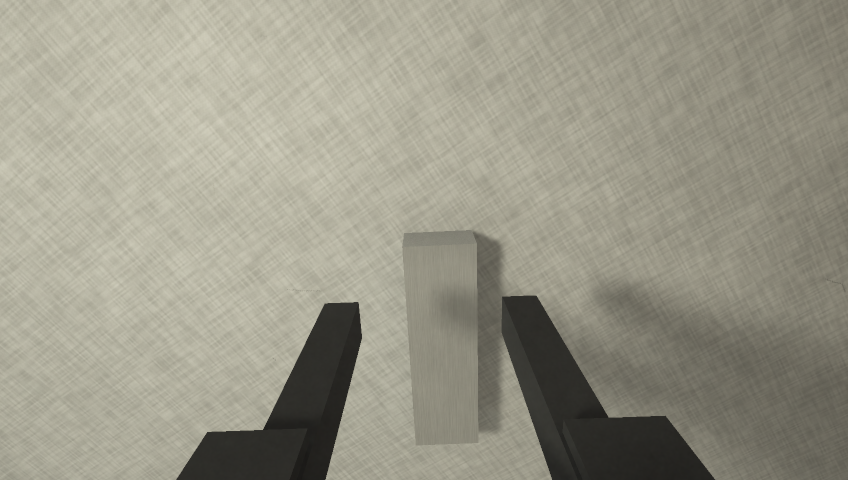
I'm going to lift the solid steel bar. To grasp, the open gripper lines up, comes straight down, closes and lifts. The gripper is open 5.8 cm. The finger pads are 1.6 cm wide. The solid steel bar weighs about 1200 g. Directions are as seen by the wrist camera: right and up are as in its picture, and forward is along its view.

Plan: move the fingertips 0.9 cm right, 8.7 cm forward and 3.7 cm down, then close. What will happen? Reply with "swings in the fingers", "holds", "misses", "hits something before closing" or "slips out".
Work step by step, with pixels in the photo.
Open fingertips: (395, 351) and (488, 347)
Their height above the table: 1.9 cm
Way in: clear.
The fingers overlap it by 0.7 cm from their tips.
Width at the pads: 4.1 cm
Once gripped, the pads press on it head-on.
Weight: about 1200 g
Center of mass: (442, 341), 0.2 cm horizontally from the middle of where it's gripped
The pads can hold that.
Answer: holds

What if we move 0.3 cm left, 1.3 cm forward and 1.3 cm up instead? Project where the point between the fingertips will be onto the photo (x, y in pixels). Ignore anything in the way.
(423, 281)

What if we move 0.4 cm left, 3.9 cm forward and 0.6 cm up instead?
(421, 289)

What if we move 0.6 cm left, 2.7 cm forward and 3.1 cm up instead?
(416, 240)

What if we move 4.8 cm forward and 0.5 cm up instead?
(429, 290)

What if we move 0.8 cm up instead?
(430, 296)

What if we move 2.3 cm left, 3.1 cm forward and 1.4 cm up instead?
(382, 276)

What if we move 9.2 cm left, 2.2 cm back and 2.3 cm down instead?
(176, 390)

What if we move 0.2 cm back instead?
(431, 316)
